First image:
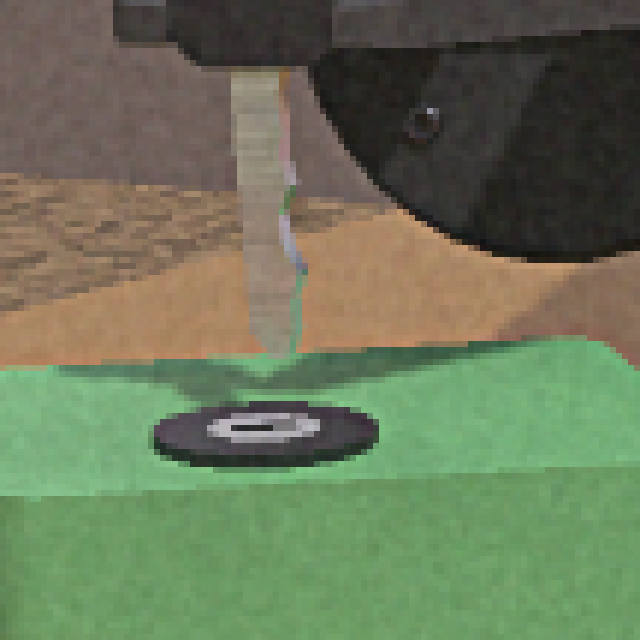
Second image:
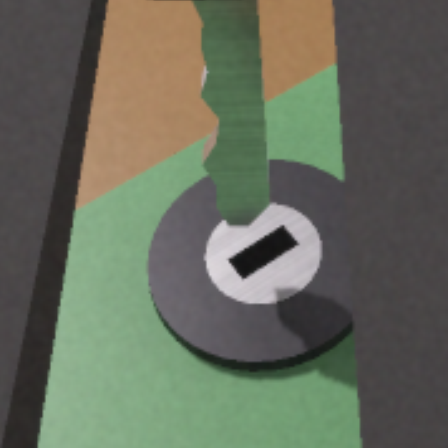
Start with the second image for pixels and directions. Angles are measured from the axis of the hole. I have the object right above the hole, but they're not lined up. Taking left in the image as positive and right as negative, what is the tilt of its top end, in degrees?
-2.6°

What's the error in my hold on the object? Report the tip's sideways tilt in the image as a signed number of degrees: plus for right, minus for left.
-2.6°

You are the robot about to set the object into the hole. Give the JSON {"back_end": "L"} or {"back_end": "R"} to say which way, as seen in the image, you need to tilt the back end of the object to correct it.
{"back_end": "L"}

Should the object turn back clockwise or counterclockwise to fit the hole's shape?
counterclockwise

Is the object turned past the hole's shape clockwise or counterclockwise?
clockwise

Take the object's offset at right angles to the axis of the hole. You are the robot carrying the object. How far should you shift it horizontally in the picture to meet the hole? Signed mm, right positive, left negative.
+2 mm

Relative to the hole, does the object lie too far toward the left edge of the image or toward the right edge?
It lies too far toward the left edge.

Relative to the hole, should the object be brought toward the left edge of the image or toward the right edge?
It should be brought toward the right edge.

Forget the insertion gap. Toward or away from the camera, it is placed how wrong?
Too much toward the camera

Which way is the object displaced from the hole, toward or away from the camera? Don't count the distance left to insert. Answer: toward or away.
toward

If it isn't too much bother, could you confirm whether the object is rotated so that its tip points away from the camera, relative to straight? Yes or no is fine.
No

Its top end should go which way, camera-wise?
Toward the camera.
